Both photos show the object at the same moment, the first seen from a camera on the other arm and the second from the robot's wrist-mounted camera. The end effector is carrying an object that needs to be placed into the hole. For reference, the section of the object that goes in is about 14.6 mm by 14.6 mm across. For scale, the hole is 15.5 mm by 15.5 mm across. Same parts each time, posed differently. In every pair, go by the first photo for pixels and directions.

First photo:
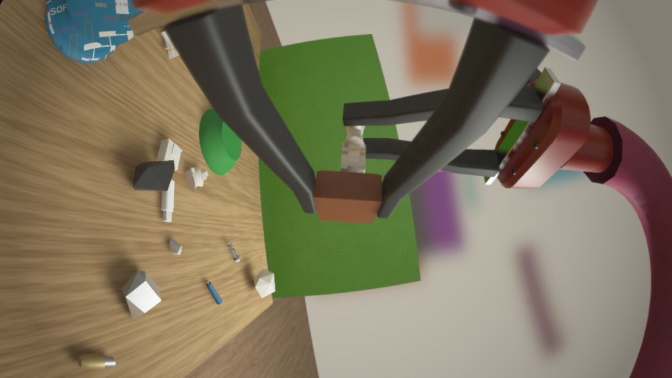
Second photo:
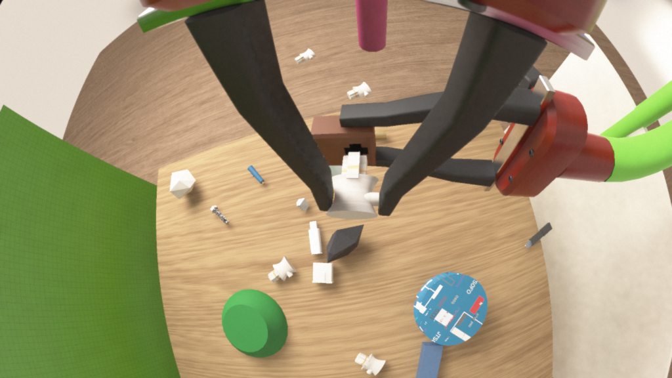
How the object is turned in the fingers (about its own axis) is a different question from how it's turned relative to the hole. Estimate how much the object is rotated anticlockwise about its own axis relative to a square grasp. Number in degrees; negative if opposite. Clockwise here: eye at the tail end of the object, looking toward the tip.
8.1

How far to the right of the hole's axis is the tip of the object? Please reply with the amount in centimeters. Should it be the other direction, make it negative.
0.02

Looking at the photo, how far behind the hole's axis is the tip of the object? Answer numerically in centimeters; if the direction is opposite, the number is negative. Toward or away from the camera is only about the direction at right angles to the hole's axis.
0.01

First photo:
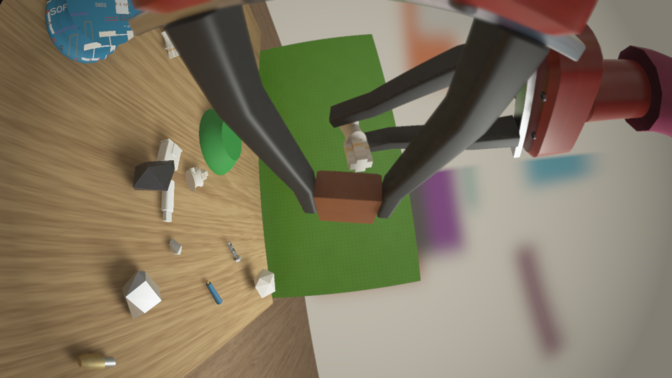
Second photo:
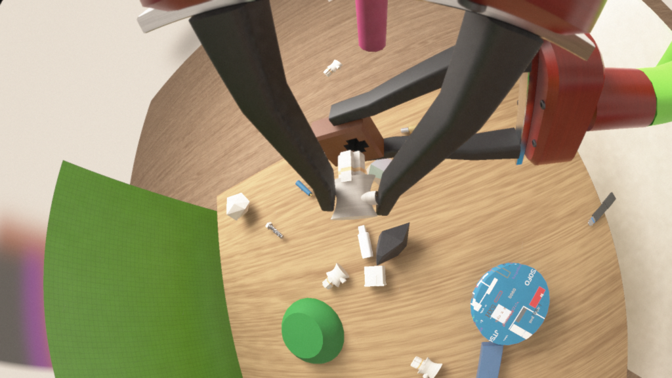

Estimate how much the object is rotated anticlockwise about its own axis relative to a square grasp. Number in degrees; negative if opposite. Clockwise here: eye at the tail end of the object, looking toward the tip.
28.4

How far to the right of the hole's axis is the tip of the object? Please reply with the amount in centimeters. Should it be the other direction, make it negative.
0.52

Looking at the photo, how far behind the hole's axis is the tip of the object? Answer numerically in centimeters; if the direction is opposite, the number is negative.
0.04

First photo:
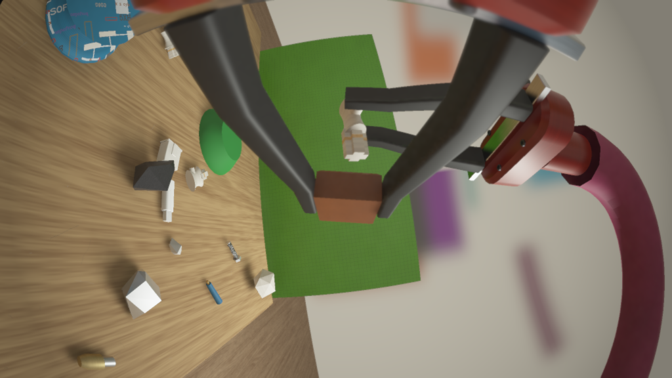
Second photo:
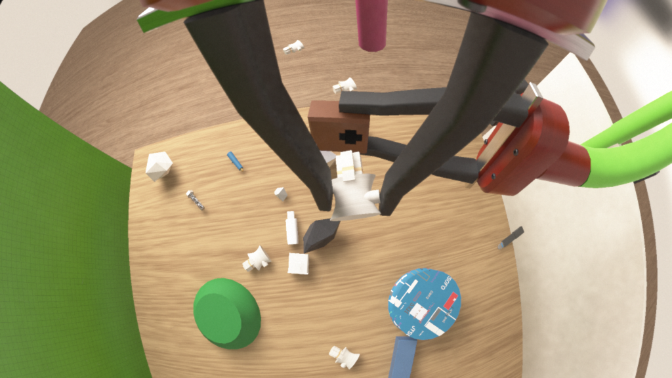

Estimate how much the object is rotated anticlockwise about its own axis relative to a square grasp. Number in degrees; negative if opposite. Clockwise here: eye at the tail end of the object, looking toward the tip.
11.8

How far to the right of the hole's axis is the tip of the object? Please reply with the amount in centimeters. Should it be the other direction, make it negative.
0.21

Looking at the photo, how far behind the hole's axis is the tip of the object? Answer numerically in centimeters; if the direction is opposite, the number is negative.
0.01
